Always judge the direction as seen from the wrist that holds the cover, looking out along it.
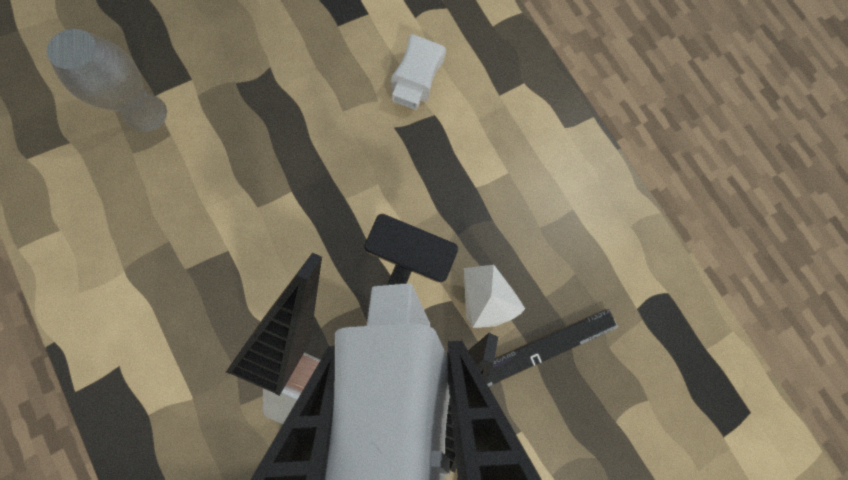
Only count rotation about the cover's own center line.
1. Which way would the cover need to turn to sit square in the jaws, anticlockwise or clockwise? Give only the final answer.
clockwise
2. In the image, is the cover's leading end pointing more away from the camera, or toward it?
away
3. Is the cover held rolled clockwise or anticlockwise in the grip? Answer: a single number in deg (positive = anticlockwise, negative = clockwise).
13
